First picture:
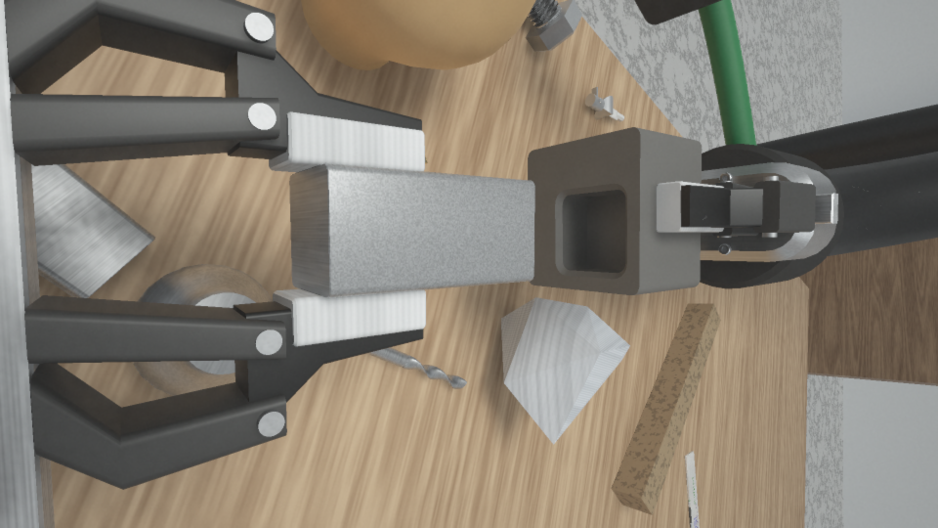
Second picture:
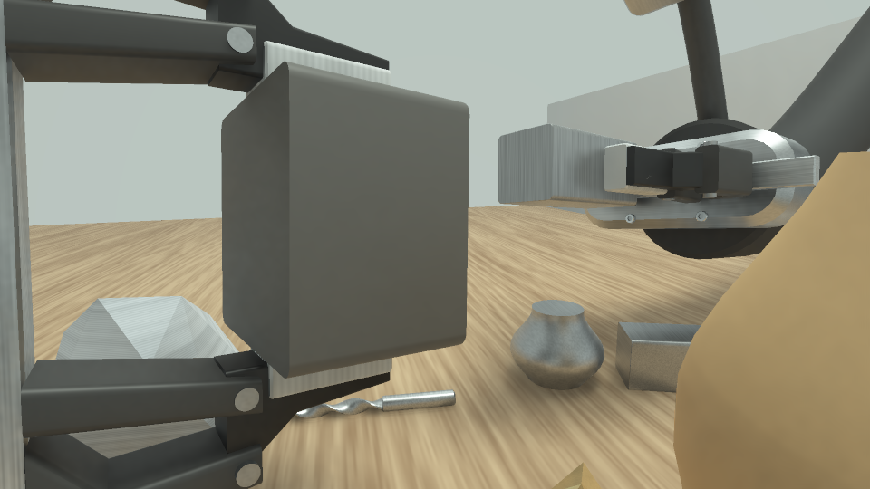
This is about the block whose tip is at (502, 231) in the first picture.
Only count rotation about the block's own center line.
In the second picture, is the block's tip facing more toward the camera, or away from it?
Toward
